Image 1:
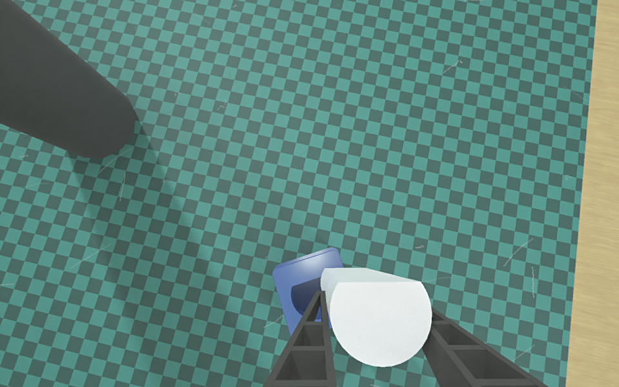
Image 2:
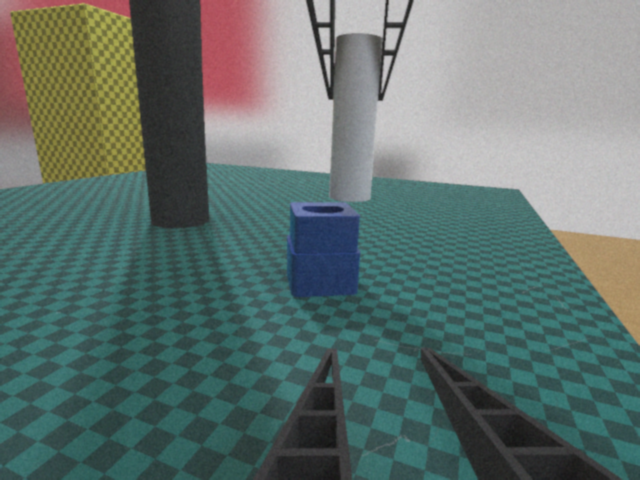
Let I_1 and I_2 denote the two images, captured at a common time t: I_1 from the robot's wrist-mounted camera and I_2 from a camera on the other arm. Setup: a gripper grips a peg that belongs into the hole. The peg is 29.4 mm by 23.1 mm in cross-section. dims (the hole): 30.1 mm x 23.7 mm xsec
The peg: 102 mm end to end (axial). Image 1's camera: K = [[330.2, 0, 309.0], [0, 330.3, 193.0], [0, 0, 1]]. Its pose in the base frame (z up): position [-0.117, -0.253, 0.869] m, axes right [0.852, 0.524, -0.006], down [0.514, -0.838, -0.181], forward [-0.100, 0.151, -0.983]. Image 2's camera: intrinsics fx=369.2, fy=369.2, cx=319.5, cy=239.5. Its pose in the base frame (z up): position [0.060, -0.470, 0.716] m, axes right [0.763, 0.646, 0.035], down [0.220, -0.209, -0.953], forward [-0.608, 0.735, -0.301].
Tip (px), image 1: (345, 282)
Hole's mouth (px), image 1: (315, 293)
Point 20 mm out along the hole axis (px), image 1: (315, 298)
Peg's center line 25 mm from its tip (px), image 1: (350, 286)
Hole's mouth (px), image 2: (323, 208)
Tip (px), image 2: (349, 197)
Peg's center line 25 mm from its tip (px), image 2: (351, 161)
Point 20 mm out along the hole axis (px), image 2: (324, 180)
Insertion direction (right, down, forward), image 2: [-0.03, 0.95, 0.30]
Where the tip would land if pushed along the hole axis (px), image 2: (348, 208)
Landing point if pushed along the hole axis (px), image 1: (344, 281)

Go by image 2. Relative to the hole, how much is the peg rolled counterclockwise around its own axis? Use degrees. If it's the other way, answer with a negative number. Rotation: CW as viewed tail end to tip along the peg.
-18

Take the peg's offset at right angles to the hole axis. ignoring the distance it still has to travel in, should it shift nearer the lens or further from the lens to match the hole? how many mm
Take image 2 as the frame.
nearer the lens, 5.6 mm

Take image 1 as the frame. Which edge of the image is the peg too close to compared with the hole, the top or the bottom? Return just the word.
top

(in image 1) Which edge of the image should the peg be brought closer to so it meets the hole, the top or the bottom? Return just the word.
bottom
